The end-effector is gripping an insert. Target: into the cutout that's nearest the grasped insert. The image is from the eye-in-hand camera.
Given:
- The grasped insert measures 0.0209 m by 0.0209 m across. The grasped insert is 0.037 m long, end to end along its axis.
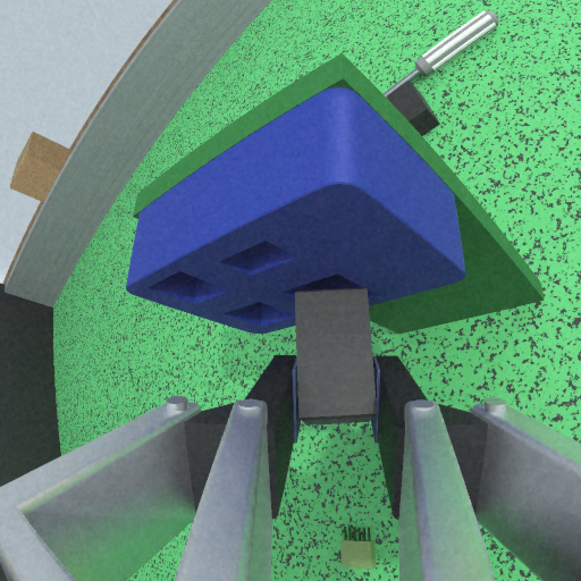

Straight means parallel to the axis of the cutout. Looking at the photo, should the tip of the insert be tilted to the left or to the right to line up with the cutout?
To the right.
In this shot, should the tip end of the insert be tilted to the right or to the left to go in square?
It should be tilted to the right.
